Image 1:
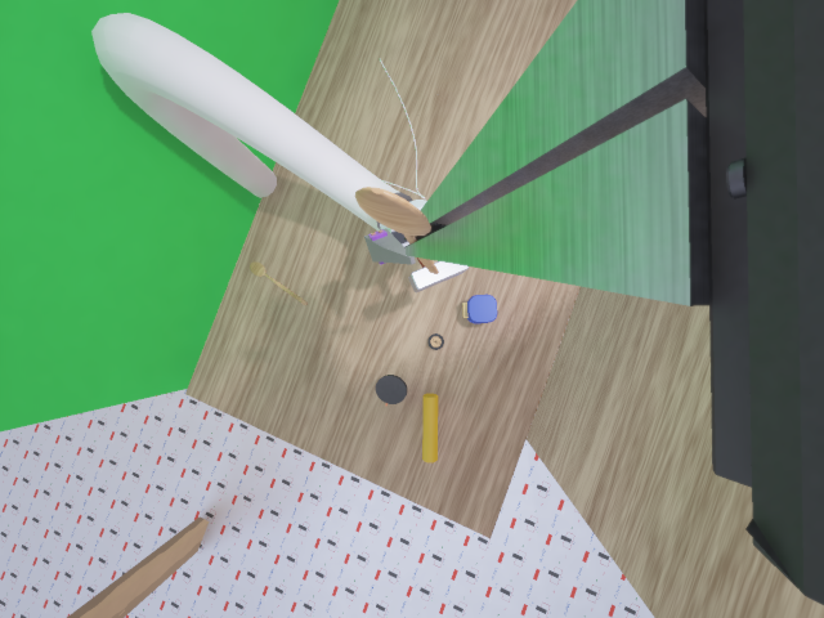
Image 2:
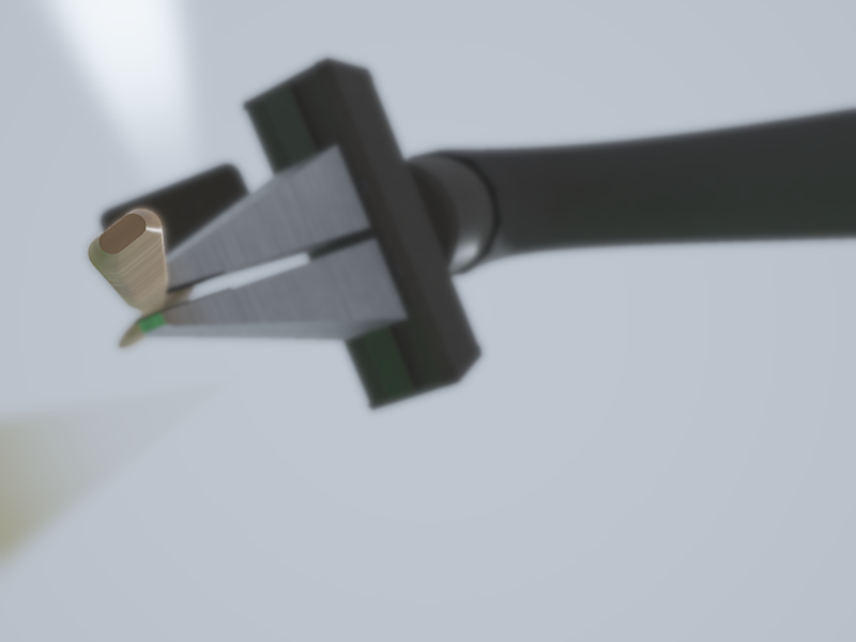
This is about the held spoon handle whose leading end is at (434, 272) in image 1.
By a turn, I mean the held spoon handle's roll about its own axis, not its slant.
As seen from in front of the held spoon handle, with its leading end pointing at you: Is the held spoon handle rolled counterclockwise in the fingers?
yes

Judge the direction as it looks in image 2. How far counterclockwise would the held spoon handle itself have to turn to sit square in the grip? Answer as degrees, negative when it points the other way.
-19

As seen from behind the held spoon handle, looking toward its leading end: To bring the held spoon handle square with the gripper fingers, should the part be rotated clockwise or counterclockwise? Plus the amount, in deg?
counterclockwise, 19°
